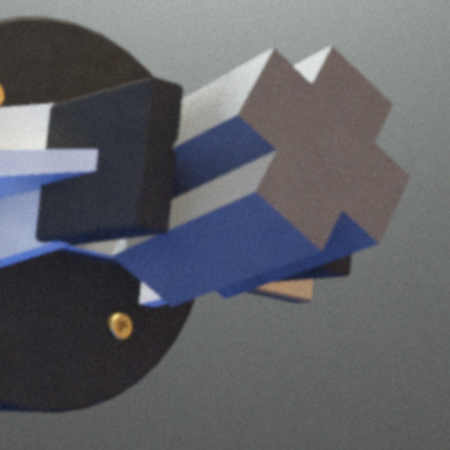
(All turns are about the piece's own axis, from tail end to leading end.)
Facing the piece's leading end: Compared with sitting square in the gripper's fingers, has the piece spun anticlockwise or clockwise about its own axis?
clockwise
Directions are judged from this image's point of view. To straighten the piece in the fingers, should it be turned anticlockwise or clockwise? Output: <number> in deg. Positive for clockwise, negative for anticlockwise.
-30
